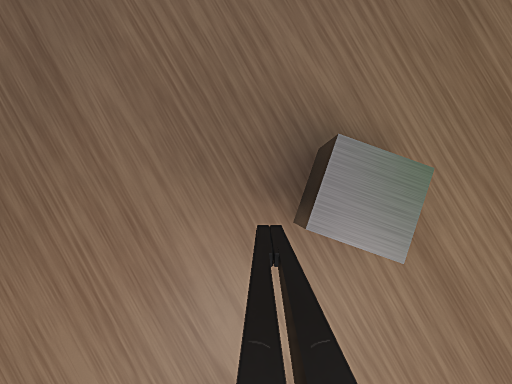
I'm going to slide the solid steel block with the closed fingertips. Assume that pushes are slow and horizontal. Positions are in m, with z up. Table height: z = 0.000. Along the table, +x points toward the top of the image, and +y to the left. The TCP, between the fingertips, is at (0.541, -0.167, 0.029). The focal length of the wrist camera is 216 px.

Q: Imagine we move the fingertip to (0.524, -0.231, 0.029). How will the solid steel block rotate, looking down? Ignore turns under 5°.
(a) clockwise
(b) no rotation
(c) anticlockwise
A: b

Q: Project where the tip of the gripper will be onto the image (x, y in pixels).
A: (380, 261)

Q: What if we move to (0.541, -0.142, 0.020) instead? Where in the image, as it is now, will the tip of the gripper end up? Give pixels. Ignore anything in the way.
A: (226, 228)

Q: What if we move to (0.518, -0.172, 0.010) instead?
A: (274, 261)

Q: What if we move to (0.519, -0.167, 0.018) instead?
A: (267, 265)

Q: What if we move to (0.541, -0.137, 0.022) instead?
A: (219, 228)

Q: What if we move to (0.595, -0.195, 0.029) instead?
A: (318, 136)

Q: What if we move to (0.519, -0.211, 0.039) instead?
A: (355, 275)
